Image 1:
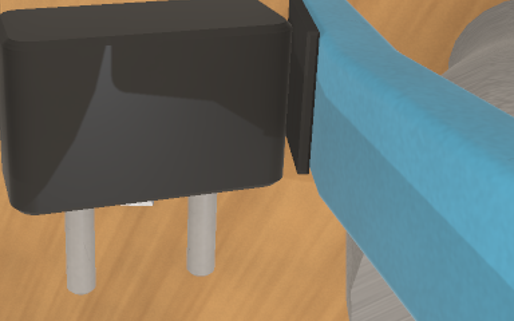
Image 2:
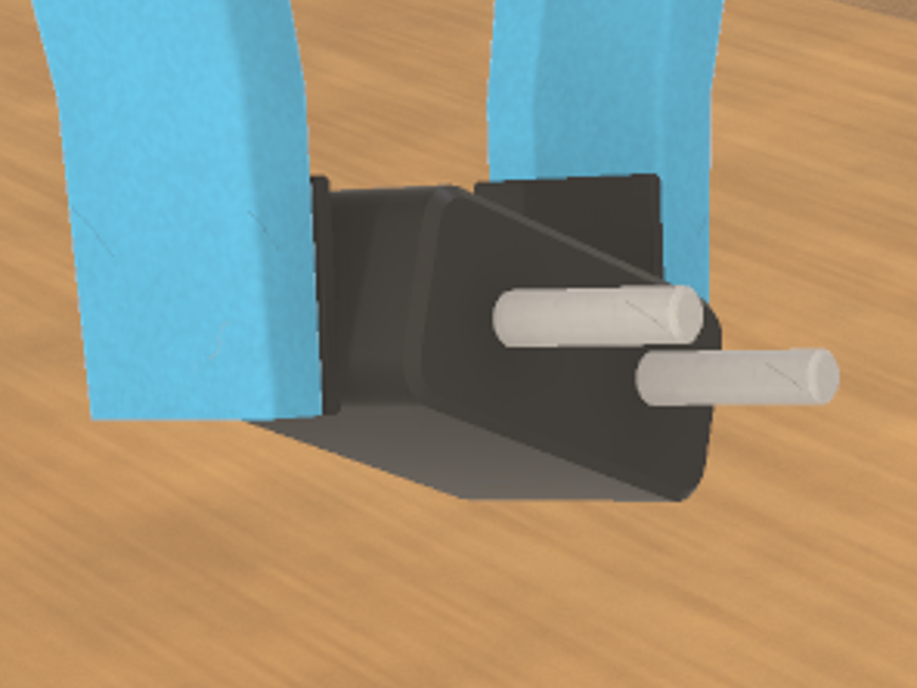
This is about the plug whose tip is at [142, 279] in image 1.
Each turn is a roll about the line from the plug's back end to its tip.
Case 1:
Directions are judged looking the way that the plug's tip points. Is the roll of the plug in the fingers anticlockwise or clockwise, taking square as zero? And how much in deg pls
16.6 deg anticlockwise
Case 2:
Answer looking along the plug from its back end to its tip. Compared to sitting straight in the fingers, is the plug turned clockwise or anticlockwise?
Anticlockwise
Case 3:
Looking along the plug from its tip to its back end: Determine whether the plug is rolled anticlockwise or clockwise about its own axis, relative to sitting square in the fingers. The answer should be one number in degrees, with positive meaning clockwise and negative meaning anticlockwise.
16.6
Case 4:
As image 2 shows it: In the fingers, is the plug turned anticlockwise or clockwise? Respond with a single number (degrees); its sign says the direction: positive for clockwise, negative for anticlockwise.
16.6
